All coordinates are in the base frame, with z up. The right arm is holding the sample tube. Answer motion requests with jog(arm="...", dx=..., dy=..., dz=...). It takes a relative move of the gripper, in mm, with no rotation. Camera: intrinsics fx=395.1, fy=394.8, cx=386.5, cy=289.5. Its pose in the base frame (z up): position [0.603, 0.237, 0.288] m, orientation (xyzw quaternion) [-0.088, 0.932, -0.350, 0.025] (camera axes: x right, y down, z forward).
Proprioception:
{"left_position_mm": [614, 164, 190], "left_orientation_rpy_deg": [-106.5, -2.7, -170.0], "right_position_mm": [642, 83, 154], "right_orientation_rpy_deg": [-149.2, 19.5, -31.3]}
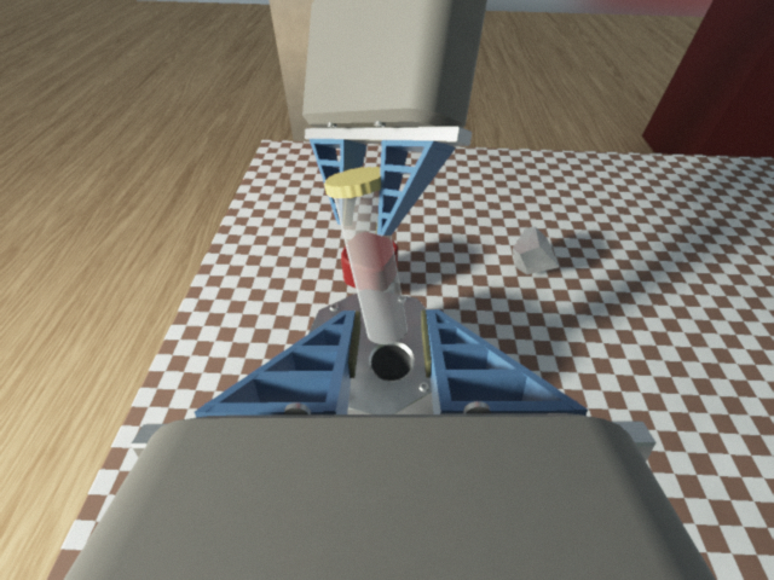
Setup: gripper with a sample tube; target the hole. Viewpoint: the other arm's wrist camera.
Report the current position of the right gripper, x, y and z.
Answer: [642, 83, 154]
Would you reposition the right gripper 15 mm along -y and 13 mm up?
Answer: jog(arm="right", dx=0, dy=-15, dz=13)
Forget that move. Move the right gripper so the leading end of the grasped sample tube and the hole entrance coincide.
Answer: jog(arm="right", dx=-4, dy=4, dz=-25)
